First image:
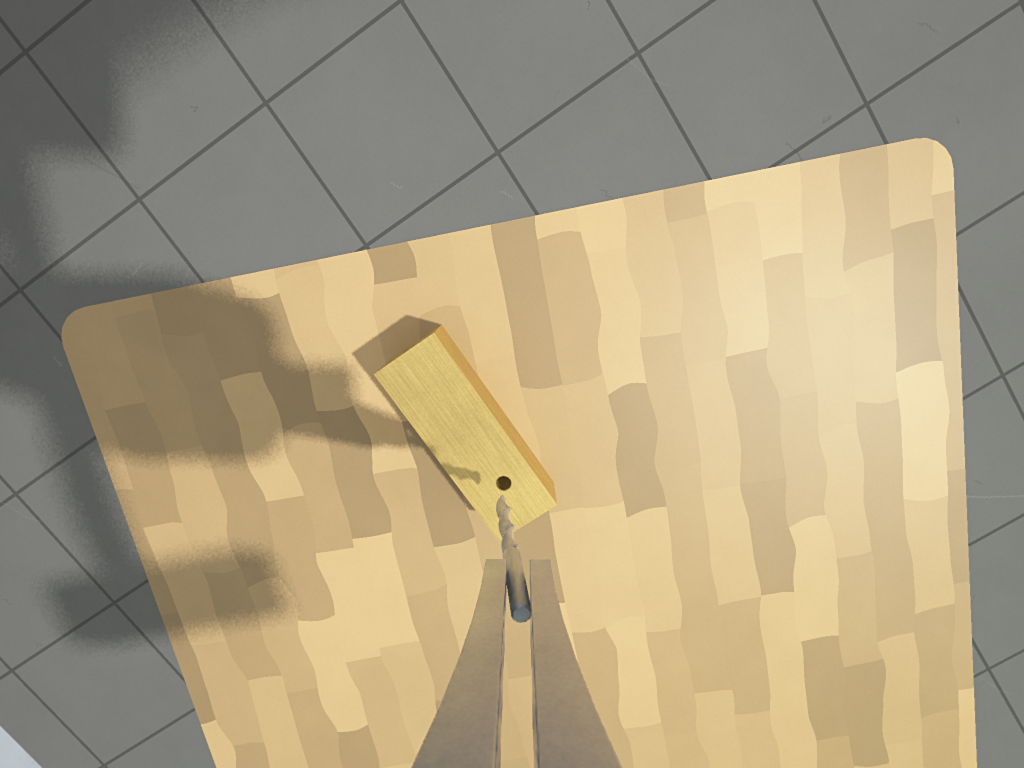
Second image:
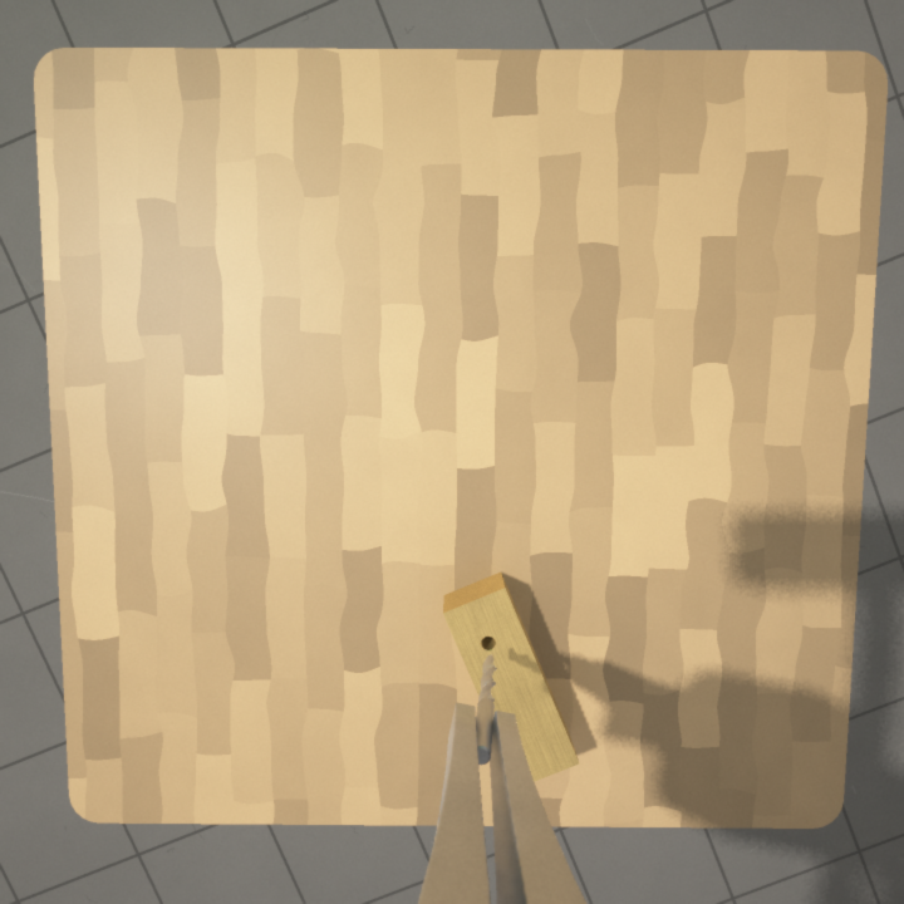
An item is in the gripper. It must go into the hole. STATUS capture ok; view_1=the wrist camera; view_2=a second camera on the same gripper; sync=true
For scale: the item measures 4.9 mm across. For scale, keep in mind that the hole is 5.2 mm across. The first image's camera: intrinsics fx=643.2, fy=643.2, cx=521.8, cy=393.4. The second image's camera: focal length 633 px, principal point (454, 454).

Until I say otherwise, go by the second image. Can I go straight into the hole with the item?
No. Tilt the item's back end 5 degrees right and 3 degrees to the far side, pivoting on its leading end. Then guide it straight in.

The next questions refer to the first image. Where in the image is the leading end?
(502, 501)

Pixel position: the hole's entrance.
(503, 483)

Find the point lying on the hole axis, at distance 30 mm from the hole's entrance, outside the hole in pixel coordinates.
(501, 519)

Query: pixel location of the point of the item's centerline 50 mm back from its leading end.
(516, 584)

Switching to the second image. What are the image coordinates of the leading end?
(490, 661)

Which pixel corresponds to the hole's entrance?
(488, 643)

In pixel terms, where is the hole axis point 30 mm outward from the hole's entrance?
(492, 679)

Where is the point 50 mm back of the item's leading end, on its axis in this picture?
(483, 730)

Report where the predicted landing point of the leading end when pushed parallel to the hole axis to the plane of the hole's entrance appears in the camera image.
(488, 643)

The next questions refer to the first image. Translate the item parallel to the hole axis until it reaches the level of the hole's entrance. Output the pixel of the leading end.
(503, 483)

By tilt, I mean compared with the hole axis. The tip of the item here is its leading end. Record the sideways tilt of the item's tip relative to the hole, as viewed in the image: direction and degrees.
Left, 6°

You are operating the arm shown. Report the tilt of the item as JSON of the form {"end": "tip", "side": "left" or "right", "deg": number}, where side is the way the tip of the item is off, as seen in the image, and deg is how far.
{"end": "tip", "side": "left", "deg": 6}
